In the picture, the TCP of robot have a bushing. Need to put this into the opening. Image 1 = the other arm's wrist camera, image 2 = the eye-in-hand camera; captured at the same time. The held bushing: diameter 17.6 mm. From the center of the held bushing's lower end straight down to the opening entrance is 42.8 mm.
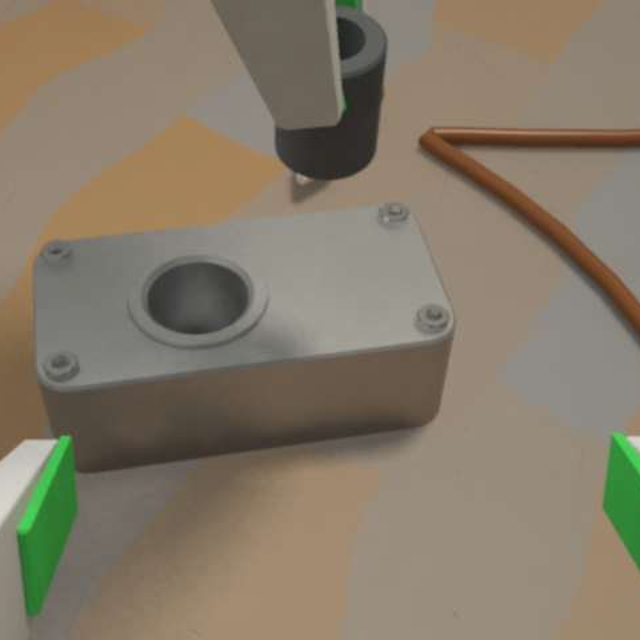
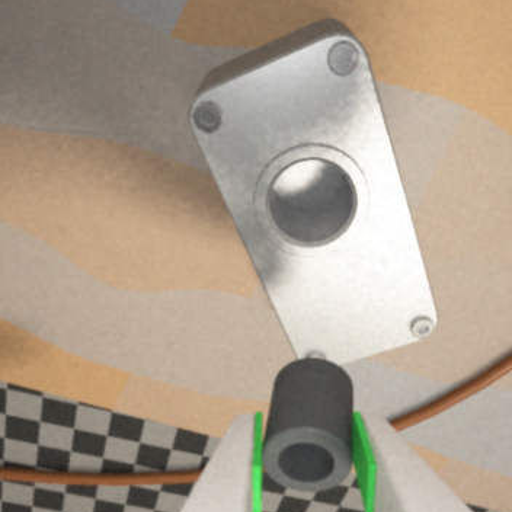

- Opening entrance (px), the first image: (197, 293)
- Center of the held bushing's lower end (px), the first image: (325, 143)
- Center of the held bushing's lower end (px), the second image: (313, 389)
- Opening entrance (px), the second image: (311, 204)
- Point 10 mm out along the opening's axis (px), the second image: (313, 220)
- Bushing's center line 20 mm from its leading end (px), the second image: (306, 455)
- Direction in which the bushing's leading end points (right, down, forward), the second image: [0.11, -0.61, 0.79]
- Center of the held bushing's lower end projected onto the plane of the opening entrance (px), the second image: (304, 294)
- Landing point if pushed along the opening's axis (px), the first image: (318, 315)
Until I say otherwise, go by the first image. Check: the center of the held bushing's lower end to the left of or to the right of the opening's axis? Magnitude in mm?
Right, 24.7 mm
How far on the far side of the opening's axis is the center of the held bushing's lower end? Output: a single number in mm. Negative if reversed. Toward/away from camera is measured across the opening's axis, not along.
-7.1
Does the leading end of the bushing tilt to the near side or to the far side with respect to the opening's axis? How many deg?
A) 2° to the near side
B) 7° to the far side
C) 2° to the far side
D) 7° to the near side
B
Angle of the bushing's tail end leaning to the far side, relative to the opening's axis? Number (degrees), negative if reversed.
-7
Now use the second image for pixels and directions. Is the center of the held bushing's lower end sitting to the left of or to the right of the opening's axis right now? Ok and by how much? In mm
Left, 4.5 mm
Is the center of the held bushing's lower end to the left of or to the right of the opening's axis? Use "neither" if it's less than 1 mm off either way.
Left
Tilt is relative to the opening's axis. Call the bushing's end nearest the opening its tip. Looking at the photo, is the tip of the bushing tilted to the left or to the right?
To the right.
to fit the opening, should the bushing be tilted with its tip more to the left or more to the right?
left
